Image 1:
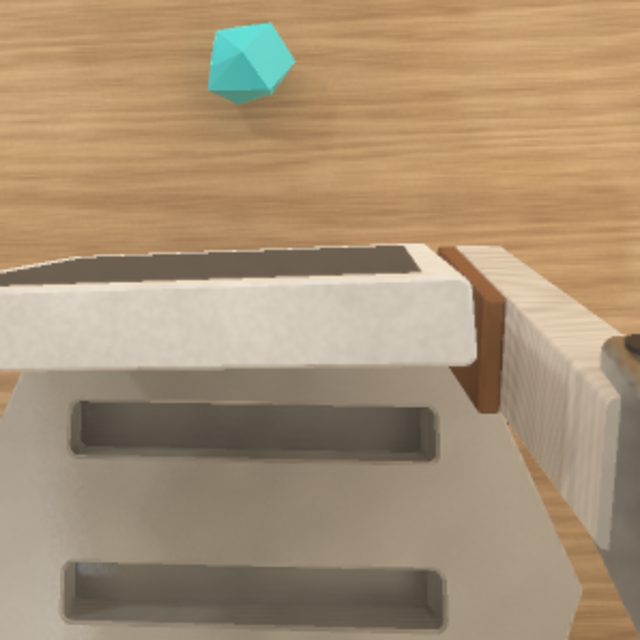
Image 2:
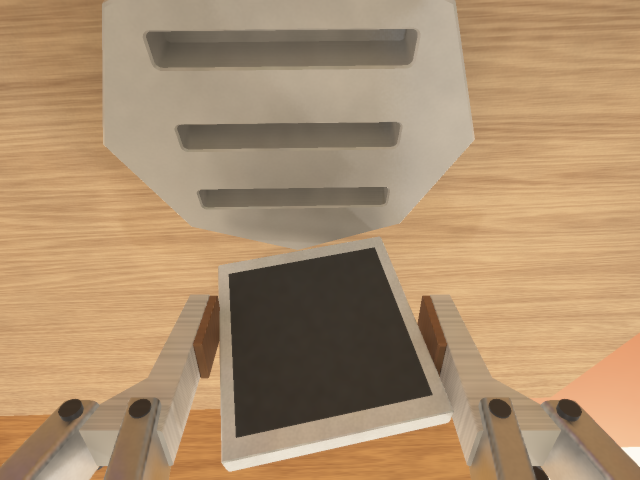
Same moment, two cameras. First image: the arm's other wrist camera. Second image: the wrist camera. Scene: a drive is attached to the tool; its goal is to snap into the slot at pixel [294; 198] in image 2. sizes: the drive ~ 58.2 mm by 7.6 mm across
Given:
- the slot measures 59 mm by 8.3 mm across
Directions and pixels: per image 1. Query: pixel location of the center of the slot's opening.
[252, 431]

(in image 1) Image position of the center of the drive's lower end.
[243, 273]

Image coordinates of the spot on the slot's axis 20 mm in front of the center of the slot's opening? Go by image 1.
[256, 447]

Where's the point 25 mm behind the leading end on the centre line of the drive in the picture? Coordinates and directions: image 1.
[216, 288]

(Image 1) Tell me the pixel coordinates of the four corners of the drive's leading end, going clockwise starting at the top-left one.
[71, 256], [427, 242], [431, 292], [72, 302]

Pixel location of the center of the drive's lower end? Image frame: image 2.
[301, 257]

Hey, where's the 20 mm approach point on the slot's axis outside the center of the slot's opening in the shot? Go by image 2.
[292, 250]

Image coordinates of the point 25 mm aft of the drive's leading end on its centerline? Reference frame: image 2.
[314, 314]

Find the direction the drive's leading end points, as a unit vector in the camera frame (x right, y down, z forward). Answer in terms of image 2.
[-0.19, -0.70, 0.69]

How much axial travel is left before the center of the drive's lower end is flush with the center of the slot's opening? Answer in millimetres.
5.5 mm

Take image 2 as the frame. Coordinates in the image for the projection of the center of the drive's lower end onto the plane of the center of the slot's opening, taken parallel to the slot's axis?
[301, 244]

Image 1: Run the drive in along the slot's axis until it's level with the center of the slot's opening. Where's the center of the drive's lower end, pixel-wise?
[242, 275]

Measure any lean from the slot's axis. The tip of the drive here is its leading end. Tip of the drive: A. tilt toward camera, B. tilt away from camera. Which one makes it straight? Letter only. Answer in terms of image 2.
A

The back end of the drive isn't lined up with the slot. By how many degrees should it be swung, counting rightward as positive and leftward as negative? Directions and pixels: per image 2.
-9°

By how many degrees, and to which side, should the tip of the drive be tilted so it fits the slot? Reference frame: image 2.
9° to the right

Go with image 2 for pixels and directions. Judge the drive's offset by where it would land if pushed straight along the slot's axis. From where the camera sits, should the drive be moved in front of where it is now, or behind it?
in front

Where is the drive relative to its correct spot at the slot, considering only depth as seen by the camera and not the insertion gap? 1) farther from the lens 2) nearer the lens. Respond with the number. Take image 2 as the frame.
1

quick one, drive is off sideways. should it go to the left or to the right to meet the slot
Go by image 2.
to the left

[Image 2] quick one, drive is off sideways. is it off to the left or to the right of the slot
to the right

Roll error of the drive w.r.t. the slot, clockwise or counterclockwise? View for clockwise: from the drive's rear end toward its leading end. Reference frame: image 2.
Counterclockwise

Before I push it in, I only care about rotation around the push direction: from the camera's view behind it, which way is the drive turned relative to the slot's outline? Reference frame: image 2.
Counterclockwise

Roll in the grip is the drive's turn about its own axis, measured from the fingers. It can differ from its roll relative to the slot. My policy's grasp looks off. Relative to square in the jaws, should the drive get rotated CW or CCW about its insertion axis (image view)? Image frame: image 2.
CW

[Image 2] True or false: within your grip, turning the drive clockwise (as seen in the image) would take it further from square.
False

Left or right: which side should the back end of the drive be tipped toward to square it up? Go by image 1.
Right

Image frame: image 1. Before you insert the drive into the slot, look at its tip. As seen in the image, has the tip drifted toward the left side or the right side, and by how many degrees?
The right side, 10 degrees
